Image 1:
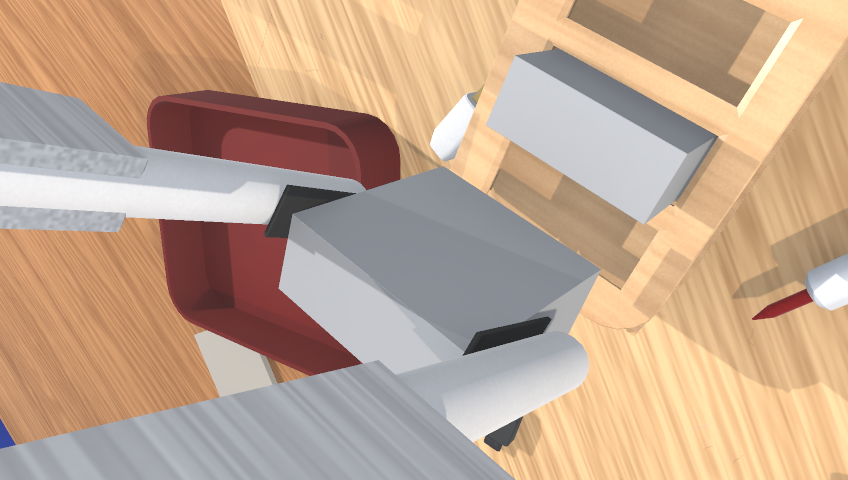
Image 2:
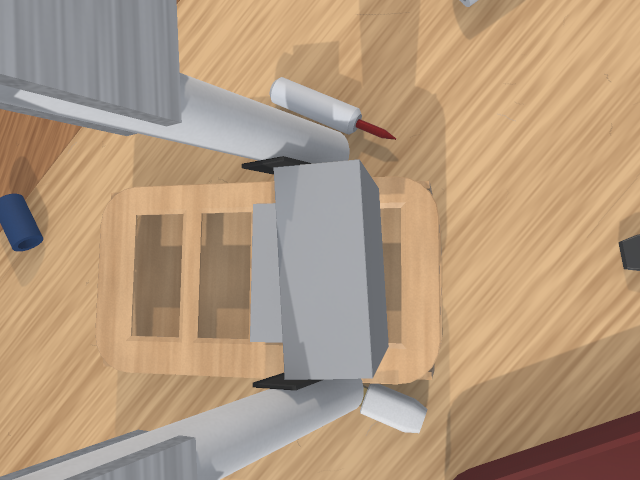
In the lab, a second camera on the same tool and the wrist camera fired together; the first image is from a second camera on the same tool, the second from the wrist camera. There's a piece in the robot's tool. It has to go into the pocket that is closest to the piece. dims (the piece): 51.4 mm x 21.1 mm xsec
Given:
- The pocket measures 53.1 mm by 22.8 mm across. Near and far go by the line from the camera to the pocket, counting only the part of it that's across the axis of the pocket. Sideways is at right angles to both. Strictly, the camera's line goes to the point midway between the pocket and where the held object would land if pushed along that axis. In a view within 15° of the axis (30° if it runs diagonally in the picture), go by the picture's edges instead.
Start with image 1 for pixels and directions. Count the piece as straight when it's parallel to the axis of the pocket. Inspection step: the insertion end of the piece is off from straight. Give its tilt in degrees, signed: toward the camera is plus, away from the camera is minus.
4°
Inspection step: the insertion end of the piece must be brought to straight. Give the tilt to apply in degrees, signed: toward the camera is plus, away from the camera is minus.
-4°
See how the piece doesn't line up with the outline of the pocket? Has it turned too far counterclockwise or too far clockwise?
counterclockwise
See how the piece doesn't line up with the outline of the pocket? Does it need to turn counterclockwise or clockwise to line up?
clockwise
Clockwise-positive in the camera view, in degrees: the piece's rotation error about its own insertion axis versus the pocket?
-3°
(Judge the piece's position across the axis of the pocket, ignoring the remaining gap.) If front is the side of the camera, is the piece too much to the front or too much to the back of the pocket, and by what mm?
Too much to the front, 1.2 mm.
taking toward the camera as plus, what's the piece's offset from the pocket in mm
+1.2 mm
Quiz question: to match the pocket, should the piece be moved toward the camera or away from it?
Away from it
